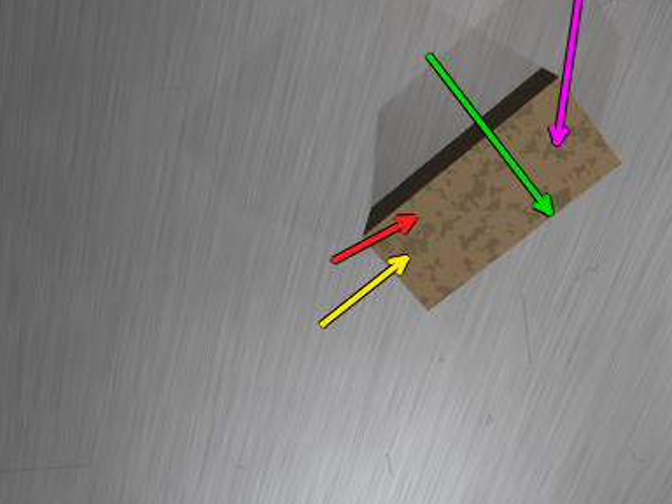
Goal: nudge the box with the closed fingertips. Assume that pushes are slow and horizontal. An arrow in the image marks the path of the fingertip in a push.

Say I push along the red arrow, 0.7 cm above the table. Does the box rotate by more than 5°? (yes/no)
no
